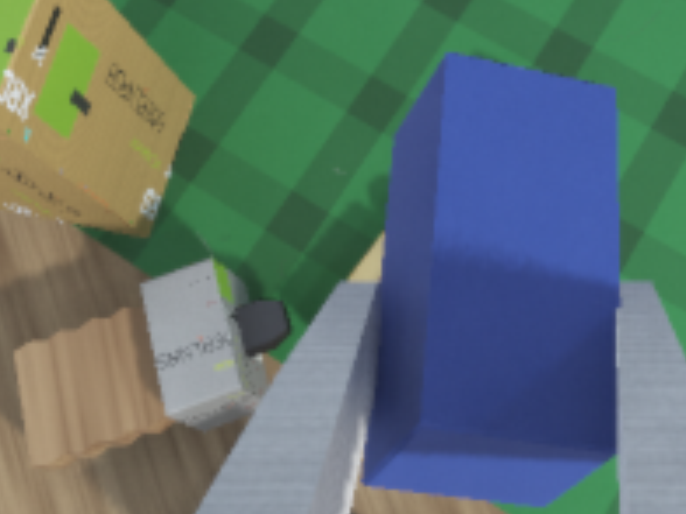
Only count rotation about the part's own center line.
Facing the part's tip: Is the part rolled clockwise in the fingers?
No
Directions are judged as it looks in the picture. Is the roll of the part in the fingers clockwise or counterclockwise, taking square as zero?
Clockwise
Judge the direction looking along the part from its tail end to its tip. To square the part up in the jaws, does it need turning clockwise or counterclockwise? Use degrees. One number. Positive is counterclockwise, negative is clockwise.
22
